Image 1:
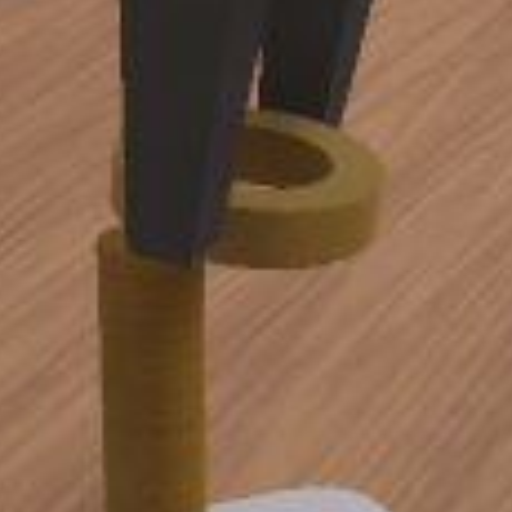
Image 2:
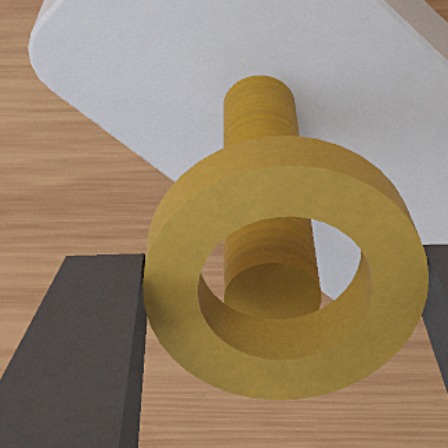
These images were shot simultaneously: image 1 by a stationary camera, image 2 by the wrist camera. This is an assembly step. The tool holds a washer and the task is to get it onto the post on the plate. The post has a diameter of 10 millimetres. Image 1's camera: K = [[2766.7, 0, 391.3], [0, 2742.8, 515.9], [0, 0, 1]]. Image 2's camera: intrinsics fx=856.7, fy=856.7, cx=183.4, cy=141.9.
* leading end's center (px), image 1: [243, 214]
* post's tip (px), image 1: [150, 239]
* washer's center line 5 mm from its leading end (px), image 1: [249, 164]
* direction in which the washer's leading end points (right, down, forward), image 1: [-0.14, 0.87, 0.48]
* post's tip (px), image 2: [272, 299]
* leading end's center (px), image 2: [279, 253]
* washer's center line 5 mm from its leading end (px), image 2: [283, 285]
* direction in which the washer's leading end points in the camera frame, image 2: [0.02, -0.44, 0.90]
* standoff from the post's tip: 3.7 mm
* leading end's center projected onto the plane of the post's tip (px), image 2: [277, 228]
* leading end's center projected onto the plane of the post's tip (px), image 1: [243, 252]
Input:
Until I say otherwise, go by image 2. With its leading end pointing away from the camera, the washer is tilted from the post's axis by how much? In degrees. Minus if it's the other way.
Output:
8
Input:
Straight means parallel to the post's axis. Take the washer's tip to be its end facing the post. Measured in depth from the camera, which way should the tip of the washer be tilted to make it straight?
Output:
Toward the camera
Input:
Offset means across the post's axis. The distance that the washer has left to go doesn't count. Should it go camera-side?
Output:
No.
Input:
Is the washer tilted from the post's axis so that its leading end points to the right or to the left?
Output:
left
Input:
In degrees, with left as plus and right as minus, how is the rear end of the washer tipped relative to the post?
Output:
-2°
